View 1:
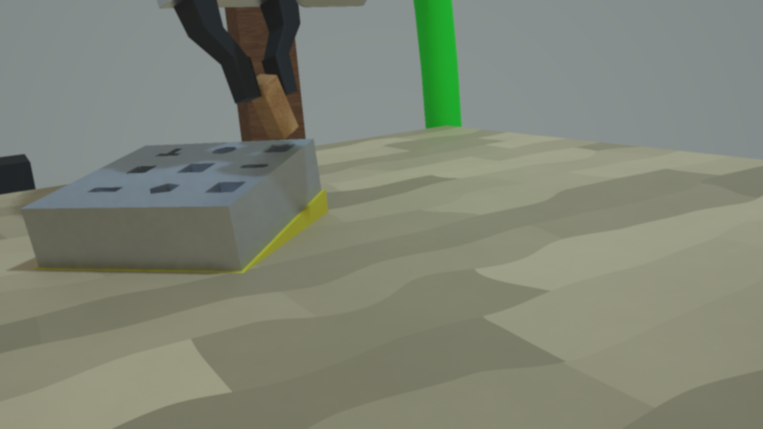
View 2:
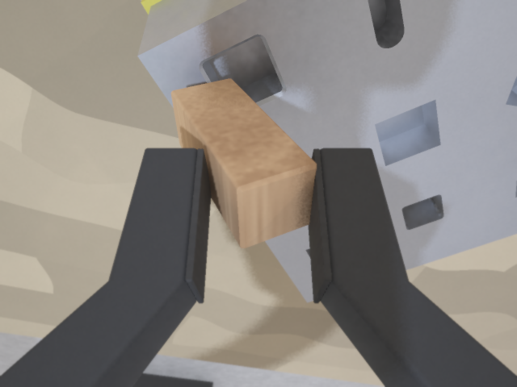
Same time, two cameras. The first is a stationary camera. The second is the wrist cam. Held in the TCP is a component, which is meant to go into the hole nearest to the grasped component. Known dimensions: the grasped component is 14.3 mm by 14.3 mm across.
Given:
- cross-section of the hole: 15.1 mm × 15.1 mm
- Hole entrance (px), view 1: (278, 148)
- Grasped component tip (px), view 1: (283, 132)
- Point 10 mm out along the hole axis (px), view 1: (275, 132)
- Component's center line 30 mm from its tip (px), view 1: (265, 90)
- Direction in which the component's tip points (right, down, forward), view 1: [0.29, 0.76, 0.58]
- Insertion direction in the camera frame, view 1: [0.11, 0.93, 0.35]
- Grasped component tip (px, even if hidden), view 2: (204, 111)
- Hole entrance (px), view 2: (244, 79)
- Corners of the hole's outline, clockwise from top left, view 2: (200, 65), (260, 36), (284, 91), (229, 116)
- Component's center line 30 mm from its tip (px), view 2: (261, 186)
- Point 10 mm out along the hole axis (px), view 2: (248, 99)
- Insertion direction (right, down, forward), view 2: [-0.12, -0.68, 0.72]
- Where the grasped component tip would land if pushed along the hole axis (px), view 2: (204, 97)
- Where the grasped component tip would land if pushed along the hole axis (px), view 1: (285, 143)

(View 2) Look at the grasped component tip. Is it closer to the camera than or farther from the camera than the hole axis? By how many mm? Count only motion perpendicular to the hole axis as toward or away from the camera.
Farther, 4 mm

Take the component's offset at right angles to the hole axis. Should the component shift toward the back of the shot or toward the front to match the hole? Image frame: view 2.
Toward the front

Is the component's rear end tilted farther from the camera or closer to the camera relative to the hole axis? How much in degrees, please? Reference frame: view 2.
Closer, 1 degree

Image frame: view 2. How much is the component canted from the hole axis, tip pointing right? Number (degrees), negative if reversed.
-19

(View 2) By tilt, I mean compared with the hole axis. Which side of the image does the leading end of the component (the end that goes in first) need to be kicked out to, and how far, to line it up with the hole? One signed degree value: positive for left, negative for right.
-19°

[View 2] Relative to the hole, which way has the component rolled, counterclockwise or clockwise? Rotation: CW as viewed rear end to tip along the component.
Clockwise

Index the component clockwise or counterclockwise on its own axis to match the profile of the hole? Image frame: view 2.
Counterclockwise
